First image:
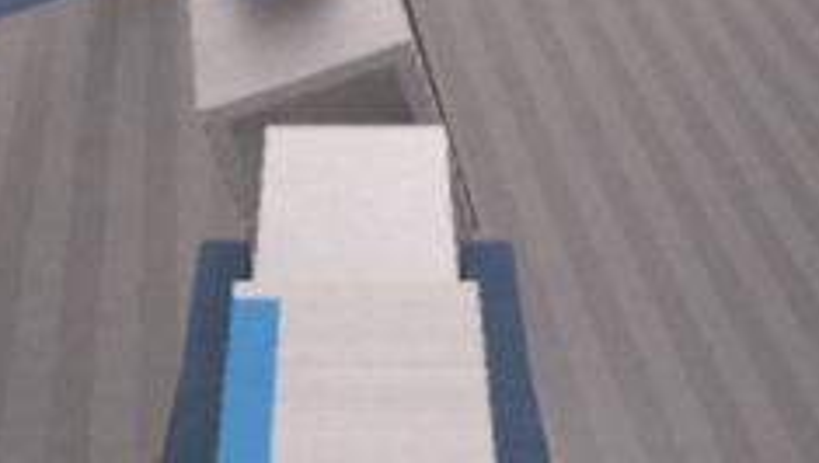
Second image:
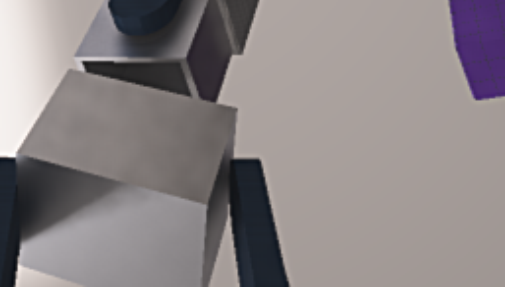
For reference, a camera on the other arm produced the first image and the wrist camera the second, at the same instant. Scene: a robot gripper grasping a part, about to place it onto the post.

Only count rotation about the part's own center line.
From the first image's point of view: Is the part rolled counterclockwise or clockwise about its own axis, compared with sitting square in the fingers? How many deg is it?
Counterclockwise, 1 degree
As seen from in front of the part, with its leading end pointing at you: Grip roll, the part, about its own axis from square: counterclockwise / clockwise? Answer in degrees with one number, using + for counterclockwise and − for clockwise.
1
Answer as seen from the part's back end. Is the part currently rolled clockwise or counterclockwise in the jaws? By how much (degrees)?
Clockwise, 1 degree
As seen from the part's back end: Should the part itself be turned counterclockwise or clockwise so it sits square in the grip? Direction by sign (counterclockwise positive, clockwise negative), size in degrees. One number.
1
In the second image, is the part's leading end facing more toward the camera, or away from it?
Away
